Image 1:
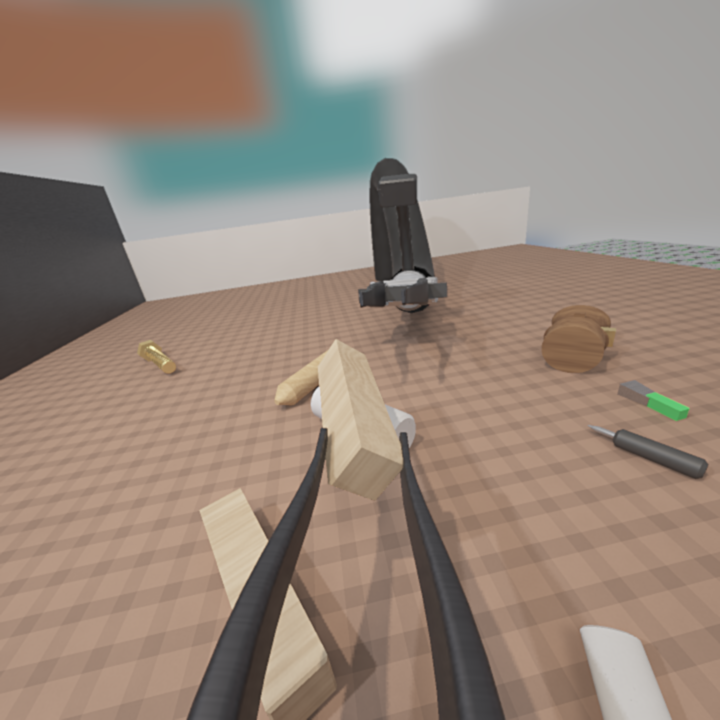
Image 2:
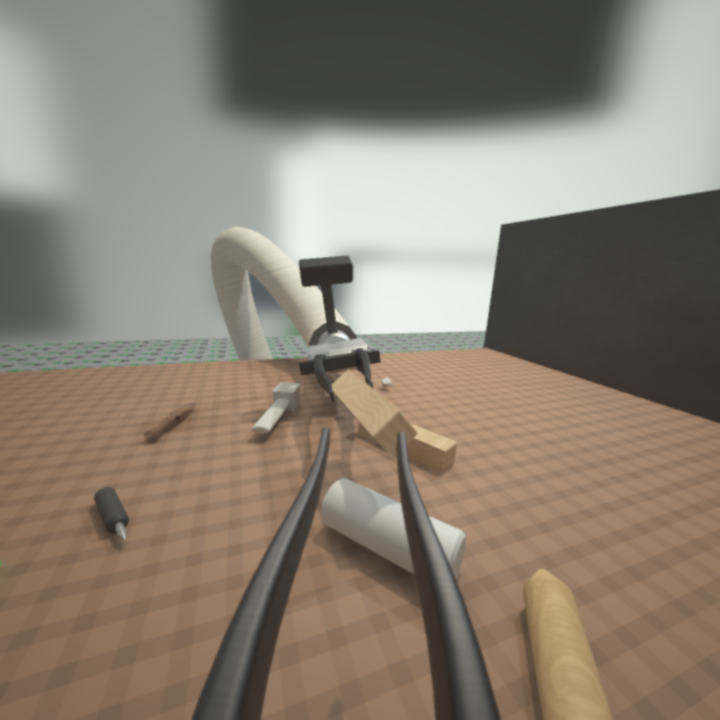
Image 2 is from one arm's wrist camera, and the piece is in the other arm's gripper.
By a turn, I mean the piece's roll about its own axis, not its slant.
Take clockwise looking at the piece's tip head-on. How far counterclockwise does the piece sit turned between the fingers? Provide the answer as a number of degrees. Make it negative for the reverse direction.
32

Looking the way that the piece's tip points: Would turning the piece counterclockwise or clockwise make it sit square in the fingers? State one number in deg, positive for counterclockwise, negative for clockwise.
32

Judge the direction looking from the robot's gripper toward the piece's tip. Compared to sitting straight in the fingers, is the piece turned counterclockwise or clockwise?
clockwise

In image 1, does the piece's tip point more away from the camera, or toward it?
away

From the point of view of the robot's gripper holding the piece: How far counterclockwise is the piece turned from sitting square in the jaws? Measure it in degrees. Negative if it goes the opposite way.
-32
